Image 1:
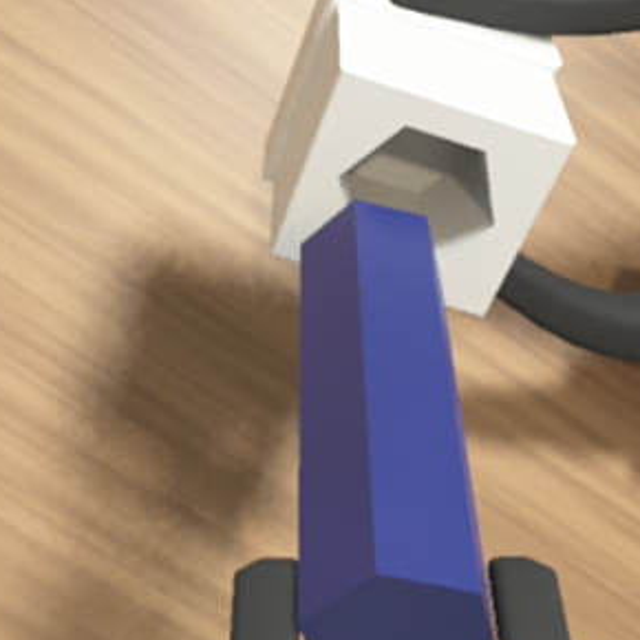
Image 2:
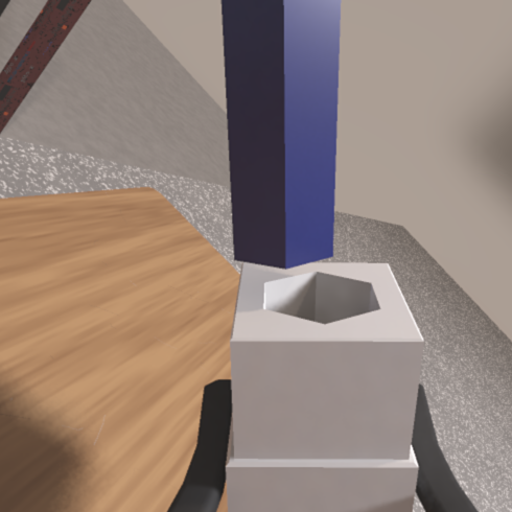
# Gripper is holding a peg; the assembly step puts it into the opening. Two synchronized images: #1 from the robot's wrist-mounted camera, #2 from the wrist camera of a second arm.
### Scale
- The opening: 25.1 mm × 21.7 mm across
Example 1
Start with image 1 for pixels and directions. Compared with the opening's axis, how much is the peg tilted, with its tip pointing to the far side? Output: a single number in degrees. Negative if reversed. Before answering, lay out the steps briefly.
If it were straight, the peg would be seen about 32° from end-on
It's seen about 33° from end-on
Its rear end leans 33 - 32 = 1° to the far side, so its tip points to the near side
Final answer: -1
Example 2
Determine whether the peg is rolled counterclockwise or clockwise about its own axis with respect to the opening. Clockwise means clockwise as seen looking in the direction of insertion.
Counterclockwise
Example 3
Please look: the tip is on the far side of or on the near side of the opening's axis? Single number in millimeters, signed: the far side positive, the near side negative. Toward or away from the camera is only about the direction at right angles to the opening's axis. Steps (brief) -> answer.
Image 1: tip at (371, 260), opening at (417, 201)
Image 2: tip at (281, 248), opening at (320, 295)
Let g be the gap along the axis, d the offset away from image 1's camera, and s the offset to the right in image 1
s ≈ -7.7 mm
In image 1 it looks 7.6 mm out along the axis: 0.5 g + 0.87 d + 0.04 s = 7.6
In image 2 it looks 8.9 mm out along the axis: 0.91 g - 0.21 d - 0.35 s = 8.9
Solving: g = 7.9 mm, d = 4.6 mm
Final answer: 4.6
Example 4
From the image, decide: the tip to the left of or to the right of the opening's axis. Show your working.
Tip at (371, 260), opening at (417, 201)
Gap along the axis ≈ 7.9 mm
Pushed straight in, it lands at (369, 233)
Its miss has a component of 51.1 px left
Scale that way ≈ 6.67 px/mm
Offset = 51.1 / 6.67 = 7.7 mm
Final answer: Left
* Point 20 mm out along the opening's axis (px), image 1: (426, 273)
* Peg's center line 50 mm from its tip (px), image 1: (388, 499)
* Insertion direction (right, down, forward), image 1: [0.01, -0.61, 0.79]
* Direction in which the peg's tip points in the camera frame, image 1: [0.01, -0.62, 0.78]
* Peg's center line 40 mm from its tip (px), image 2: (279, 21)
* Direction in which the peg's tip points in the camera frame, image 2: [0.02, 0.89, 0.45]
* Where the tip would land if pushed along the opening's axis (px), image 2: (281, 285)
